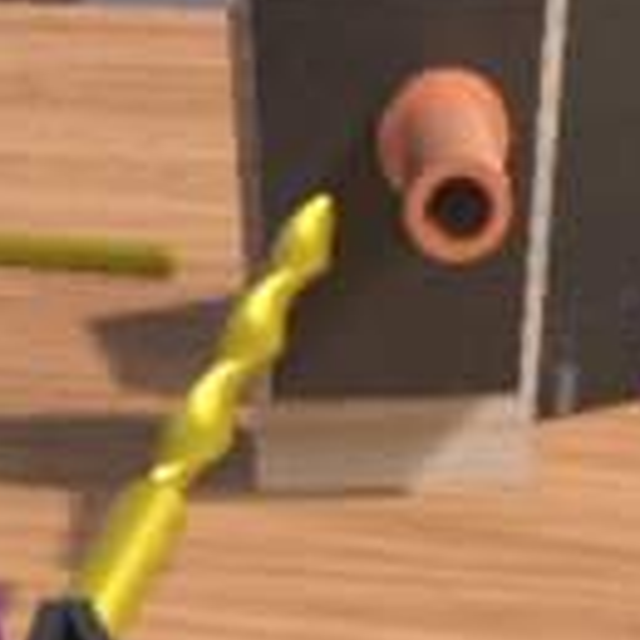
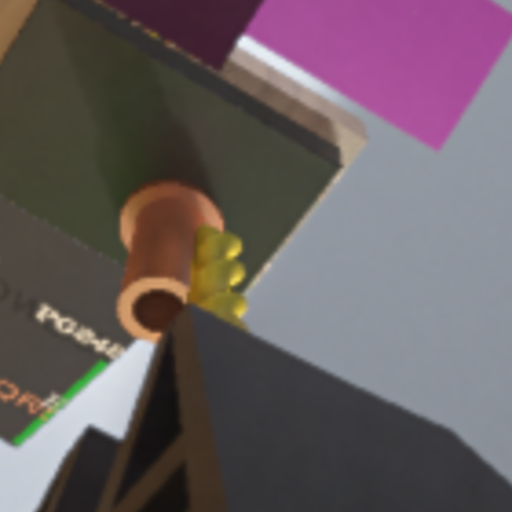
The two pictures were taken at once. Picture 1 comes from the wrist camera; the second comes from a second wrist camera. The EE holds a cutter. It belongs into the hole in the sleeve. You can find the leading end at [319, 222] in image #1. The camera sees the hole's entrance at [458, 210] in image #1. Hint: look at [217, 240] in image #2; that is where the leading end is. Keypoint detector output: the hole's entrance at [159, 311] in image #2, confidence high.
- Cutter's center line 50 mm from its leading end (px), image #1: [121, 565]
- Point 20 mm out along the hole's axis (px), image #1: [478, 294]
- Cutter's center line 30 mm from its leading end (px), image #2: [216, 302]
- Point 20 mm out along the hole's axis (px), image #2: [145, 414]
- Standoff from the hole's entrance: 0.0017 m
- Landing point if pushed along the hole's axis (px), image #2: [217, 233]
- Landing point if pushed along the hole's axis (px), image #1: [319, 215]

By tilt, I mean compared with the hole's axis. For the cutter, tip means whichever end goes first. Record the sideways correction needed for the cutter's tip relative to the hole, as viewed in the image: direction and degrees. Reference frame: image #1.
Left, 19°

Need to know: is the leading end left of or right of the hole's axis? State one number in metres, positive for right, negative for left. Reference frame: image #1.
-0.0138

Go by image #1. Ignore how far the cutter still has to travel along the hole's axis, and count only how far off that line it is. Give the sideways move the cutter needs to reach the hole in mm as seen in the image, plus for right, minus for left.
+13.8 mm

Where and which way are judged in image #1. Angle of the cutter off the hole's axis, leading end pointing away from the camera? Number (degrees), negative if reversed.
-8

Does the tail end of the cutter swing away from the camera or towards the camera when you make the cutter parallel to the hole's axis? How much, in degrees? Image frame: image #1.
Towards, 8°

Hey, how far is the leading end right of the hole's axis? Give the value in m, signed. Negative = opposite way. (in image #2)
0.0060
